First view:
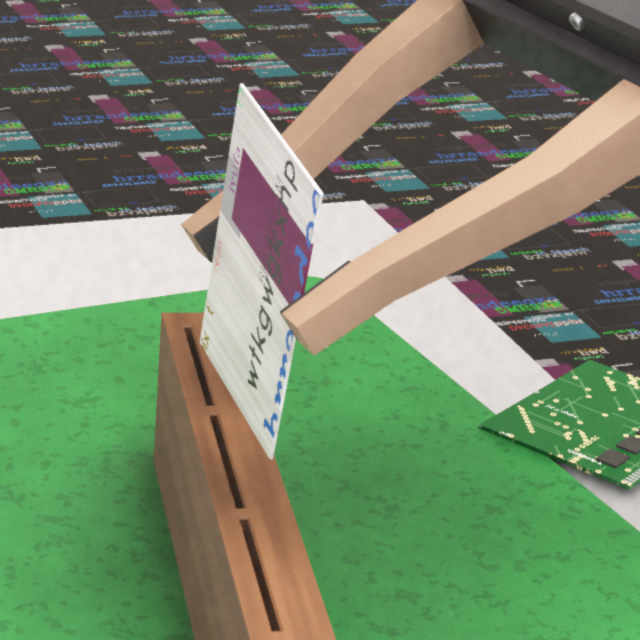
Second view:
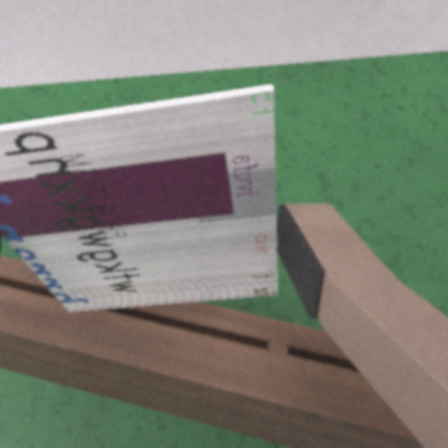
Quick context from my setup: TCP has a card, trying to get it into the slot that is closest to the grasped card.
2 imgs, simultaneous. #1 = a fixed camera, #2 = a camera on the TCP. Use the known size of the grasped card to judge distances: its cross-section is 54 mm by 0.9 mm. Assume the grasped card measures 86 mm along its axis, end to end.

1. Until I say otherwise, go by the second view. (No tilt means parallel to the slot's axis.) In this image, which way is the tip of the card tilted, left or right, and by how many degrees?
Right, 11 degrees

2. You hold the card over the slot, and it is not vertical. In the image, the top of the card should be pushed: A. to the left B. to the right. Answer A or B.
B

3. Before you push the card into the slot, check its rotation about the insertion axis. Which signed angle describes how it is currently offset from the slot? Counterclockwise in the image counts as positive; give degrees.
+14°

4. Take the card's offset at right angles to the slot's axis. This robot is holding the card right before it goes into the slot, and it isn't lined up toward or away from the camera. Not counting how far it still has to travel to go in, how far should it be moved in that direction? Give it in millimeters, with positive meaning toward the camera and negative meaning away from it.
-1.2 mm

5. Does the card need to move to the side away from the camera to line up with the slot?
Yes
